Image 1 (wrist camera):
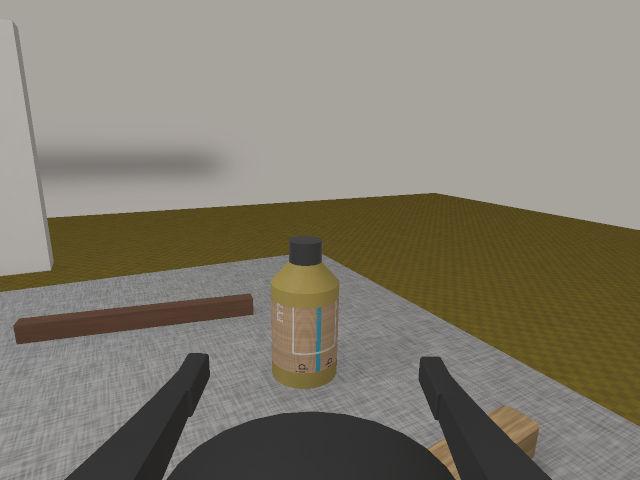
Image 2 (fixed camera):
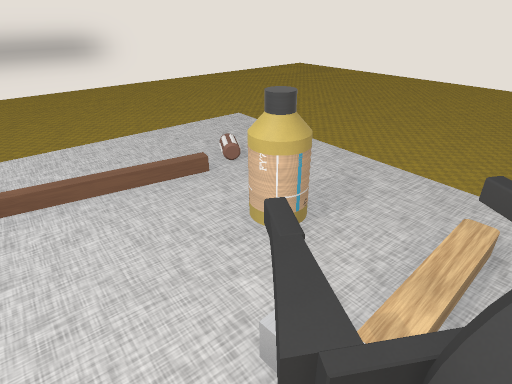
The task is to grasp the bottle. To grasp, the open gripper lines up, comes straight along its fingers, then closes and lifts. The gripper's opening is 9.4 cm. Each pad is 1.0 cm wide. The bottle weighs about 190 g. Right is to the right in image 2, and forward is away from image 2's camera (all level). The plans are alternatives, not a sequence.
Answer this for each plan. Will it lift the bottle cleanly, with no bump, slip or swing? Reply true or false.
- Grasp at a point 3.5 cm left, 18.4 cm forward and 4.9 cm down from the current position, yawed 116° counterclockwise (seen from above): false
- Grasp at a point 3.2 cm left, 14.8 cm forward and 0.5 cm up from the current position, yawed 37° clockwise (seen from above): false
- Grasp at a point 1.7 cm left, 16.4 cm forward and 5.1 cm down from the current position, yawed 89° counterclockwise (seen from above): false
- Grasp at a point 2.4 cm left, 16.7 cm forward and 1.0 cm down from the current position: true
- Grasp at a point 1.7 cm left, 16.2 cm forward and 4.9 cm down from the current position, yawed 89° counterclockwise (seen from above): false
